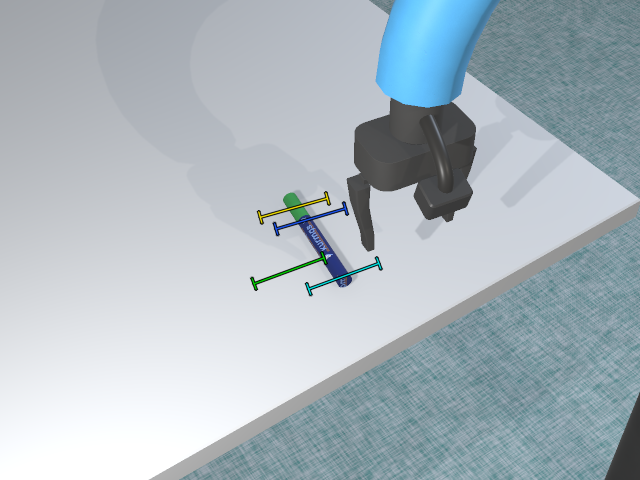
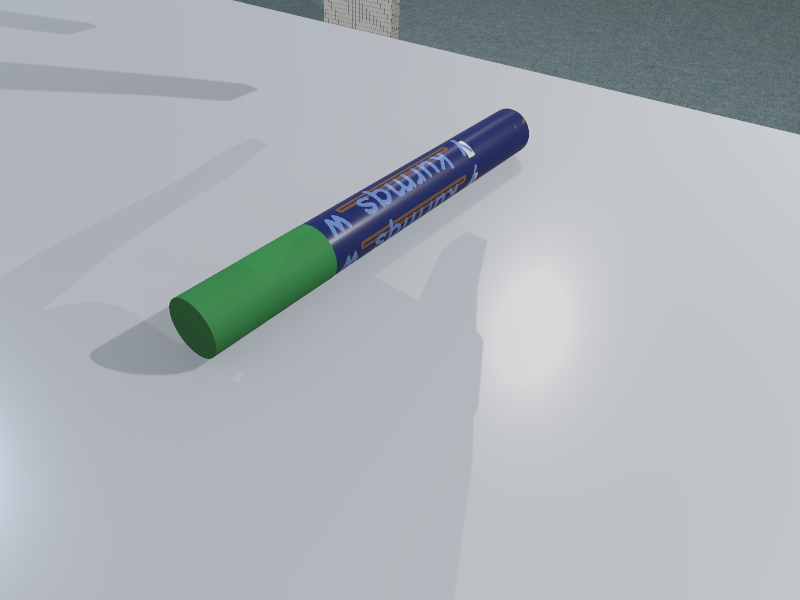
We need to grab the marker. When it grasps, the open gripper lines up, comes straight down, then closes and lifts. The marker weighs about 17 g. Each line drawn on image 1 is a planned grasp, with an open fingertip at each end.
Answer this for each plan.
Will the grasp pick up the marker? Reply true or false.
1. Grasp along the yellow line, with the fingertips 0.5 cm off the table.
true
